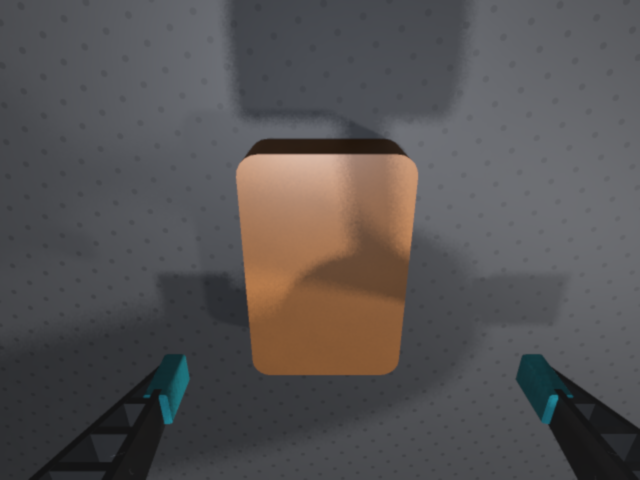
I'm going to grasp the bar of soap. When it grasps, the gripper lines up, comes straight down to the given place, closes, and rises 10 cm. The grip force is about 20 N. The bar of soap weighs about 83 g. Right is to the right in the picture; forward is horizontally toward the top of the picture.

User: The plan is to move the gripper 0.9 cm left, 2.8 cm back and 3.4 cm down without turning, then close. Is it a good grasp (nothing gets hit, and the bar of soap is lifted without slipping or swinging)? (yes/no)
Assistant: no

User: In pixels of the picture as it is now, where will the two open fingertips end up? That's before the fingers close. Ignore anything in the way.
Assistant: (200, 361) and (440, 361)

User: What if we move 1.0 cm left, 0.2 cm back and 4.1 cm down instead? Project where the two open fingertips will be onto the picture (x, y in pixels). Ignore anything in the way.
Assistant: (194, 294) and (441, 294)

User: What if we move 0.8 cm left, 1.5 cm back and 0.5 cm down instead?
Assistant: (174, 391) and (475, 391)

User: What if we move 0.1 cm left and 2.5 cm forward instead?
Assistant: (169, 292) and (531, 293)

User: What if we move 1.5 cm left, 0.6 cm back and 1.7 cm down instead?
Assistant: (160, 344) and (445, 345)
